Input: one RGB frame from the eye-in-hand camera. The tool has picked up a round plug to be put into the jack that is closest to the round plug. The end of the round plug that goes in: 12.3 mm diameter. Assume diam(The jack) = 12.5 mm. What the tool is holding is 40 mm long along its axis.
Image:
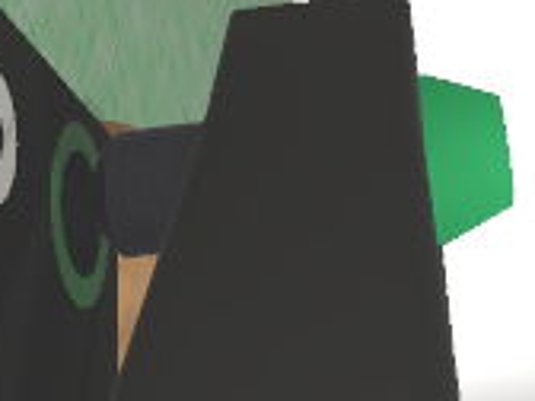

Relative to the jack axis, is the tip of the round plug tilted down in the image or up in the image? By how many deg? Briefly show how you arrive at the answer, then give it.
Tip at (106, 195)
30 mm back along its center line: (405, 161)
If it were straight, that would be at (404, 150)
The difference has a component of 10.2 px down in the image
At about 10.42 px/mm, that's 10.2 / 10.42 = 1.0 mm
Its tail end leans asin(1.0 / 30) = 2° that way, so its tip points up in the image
Answer: 2° up
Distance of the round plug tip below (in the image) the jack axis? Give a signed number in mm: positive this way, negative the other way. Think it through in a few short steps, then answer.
Tip at (106, 195), jack at (81, 212)
Gap along the axis ≈ 2.8 mm
Pushed straight in, it lands at (79, 199)
Its miss has a component of 13.0 px up in the image
Scale that way ≈ 10.38 px/mm
Offset = 13.0 / 10.38 = 1.3 mm
Answer: -1.3
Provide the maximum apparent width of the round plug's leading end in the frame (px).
88
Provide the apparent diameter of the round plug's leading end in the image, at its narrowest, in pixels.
28
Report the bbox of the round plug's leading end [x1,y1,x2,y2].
[92, 151, 120, 240]
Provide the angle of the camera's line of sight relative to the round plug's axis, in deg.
72
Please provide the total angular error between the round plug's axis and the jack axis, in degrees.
3
